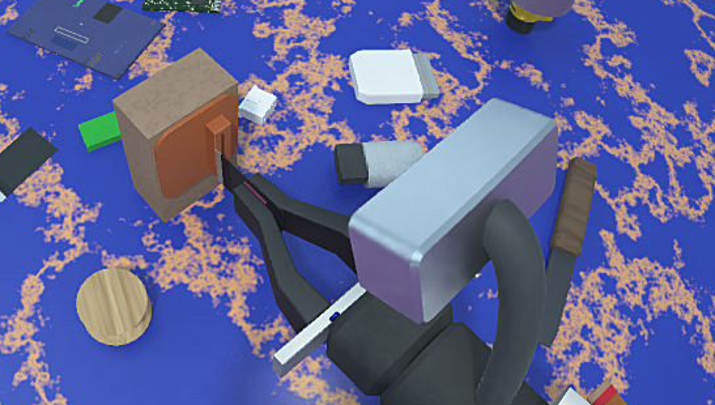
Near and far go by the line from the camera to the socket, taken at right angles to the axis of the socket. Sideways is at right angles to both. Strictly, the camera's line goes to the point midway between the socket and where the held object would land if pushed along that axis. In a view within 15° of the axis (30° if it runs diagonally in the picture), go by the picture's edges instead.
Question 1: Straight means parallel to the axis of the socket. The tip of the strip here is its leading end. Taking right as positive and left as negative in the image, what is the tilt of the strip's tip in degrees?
-2.1°

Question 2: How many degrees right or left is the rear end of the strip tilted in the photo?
2.1° right.

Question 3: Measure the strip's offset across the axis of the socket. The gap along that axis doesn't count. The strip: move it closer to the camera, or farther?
Closer

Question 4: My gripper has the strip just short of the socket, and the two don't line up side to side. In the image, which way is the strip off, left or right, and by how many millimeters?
Left, 7 mm
